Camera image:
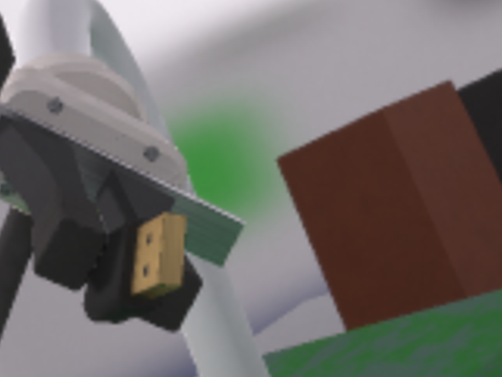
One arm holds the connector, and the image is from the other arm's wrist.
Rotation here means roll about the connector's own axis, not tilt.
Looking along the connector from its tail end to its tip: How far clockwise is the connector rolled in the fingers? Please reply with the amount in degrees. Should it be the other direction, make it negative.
16
